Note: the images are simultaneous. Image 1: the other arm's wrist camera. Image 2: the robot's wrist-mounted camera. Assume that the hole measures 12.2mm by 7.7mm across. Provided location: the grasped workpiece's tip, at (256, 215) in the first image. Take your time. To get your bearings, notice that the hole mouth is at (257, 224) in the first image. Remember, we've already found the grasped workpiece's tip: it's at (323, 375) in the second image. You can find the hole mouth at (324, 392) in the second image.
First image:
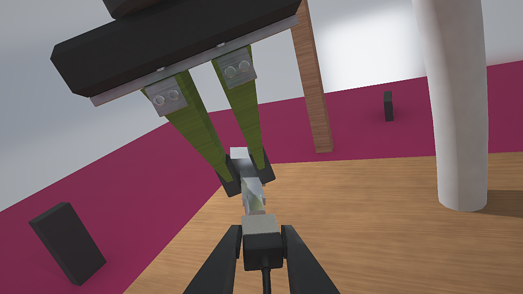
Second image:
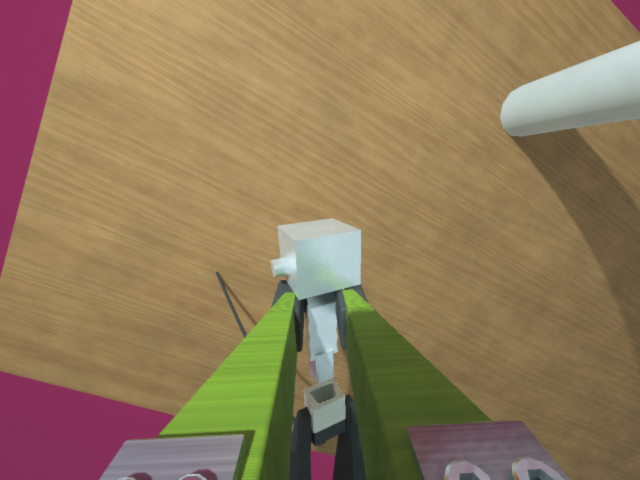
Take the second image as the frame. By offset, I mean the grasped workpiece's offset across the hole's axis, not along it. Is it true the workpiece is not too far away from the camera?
No
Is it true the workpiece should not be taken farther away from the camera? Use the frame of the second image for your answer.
Yes
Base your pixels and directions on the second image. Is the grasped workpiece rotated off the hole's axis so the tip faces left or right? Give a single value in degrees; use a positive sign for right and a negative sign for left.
0.1
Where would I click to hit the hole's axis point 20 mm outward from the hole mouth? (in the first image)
(253, 203)
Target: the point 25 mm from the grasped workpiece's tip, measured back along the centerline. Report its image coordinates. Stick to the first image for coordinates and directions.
(252, 192)
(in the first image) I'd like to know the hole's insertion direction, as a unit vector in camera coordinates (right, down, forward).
[0.13, 0.36, -0.92]
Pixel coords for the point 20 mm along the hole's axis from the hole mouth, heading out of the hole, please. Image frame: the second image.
(322, 360)
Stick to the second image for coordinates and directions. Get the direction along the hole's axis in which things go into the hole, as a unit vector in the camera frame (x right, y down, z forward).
[0.04, 0.95, 0.31]
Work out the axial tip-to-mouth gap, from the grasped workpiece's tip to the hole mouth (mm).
9.5
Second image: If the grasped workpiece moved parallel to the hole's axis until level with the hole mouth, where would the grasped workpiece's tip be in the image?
(323, 389)
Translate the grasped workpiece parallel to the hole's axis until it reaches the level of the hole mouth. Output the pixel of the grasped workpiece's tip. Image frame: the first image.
(258, 226)
